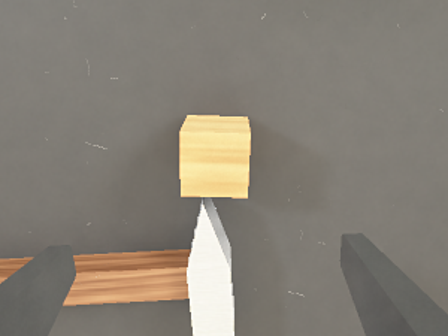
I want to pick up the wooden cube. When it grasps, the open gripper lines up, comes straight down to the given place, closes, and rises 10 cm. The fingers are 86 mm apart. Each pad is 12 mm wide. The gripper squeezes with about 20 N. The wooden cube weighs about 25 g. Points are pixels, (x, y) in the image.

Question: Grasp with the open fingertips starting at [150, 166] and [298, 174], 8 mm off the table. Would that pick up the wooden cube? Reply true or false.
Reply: true
